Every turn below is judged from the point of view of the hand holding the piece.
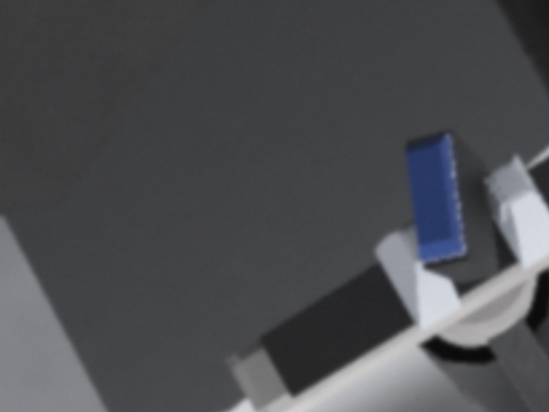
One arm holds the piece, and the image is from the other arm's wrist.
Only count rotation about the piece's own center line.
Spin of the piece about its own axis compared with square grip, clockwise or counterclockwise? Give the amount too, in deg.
22 degrees counterclockwise
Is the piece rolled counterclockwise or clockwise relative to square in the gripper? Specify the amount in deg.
22 degrees counterclockwise
